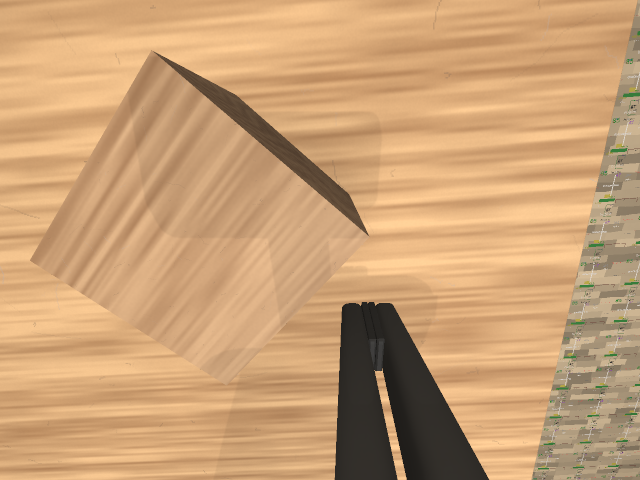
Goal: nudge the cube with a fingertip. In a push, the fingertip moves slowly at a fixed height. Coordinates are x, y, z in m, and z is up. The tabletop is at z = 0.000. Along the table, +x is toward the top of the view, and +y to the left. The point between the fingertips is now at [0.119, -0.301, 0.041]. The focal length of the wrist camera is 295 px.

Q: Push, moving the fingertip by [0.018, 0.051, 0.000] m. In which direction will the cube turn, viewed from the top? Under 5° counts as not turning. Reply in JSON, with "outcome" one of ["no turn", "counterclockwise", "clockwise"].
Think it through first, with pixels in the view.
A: The push goes from [367, 316] to [213, 268].
In the view, it goes mostly left.
The center of mass is at [232, 218]. Projected to the push's height, it's at [222, 226].
The push's line passes below the center of mass.
Pushing left, below the center of mass, turns it clockwise.
Answer: {"outcome": "clockwise"}

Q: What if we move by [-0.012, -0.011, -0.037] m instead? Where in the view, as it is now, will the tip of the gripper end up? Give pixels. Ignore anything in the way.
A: [377, 294]

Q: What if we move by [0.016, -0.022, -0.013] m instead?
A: [423, 258]

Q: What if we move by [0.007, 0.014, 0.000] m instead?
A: [325, 298]

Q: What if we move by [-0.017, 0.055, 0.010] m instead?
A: [206, 375]
